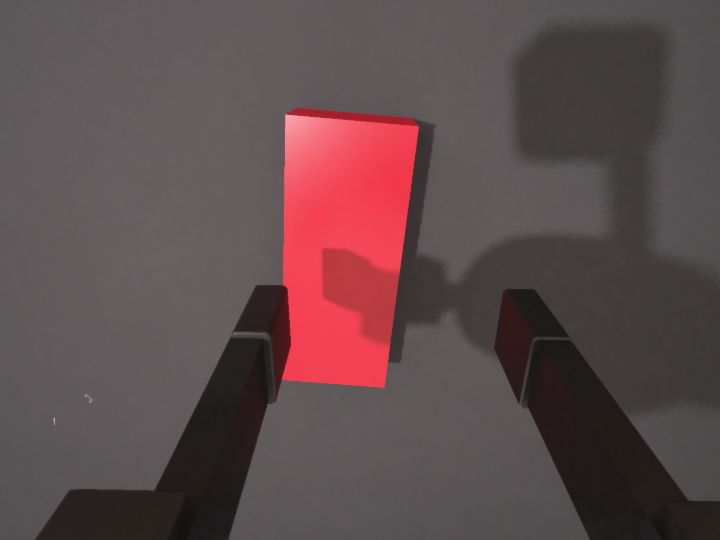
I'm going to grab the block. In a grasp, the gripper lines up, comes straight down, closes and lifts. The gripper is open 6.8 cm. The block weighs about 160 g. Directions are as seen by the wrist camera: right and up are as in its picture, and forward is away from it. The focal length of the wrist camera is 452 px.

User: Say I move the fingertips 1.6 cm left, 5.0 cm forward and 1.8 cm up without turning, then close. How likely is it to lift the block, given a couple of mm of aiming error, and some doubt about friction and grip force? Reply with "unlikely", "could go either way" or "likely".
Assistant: could go either way

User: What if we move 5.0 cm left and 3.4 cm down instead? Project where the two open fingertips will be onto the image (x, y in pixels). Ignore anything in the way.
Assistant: [136, 421] and [343, 424]

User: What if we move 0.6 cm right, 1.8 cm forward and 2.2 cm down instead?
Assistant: [312, 372] and [498, 375]

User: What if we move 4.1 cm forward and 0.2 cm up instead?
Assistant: [305, 302] and [467, 305]

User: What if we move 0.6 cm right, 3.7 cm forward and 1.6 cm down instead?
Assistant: [318, 347] and [484, 350]
